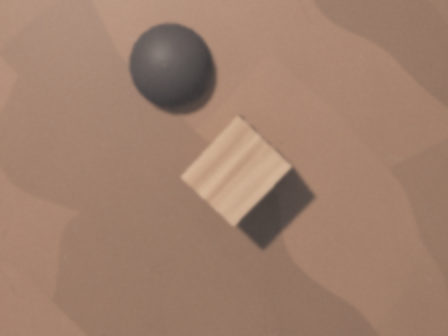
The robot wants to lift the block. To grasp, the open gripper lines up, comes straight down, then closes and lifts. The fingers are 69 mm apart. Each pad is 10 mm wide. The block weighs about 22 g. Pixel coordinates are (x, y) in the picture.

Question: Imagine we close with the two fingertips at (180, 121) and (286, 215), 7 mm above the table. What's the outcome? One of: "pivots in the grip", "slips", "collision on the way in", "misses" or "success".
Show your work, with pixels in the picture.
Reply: Way in: clear.
The fingers overlap it by 23 mm from their tips.
Width at the pads: 32 mm
Once gripped, the pads press on it head-on.
Weight: about 22 g
Center of mass: (237, 168), 3 mm horizontally from the middle of where it's gripped
The pads can hold that.
Answer: success
